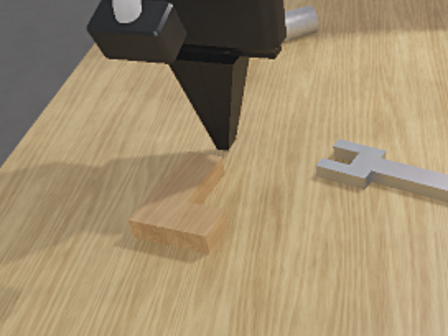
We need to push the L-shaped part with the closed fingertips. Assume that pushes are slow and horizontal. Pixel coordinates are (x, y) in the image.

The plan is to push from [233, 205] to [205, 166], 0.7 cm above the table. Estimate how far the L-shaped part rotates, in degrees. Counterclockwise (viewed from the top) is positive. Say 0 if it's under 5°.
19
